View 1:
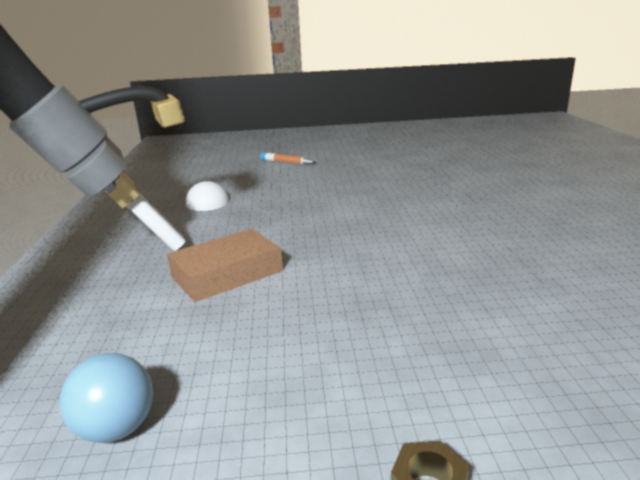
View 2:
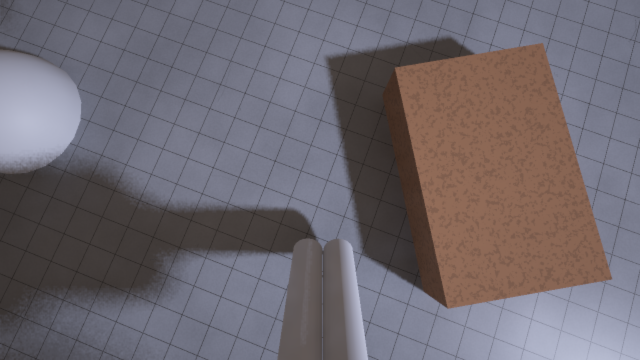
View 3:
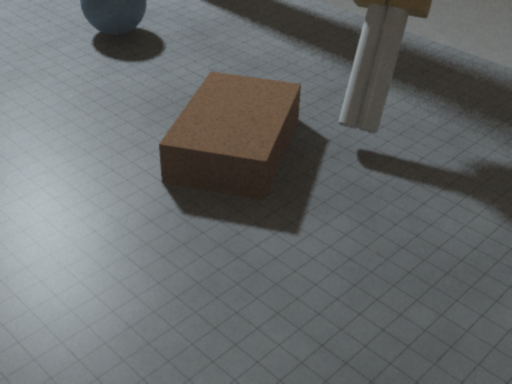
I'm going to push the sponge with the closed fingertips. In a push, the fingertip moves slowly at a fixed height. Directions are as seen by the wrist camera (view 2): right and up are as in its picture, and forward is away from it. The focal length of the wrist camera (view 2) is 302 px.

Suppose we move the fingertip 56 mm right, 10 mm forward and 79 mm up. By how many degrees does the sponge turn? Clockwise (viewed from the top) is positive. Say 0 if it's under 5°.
30

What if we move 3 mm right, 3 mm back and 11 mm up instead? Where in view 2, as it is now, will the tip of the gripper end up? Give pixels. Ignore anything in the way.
[329, 229]
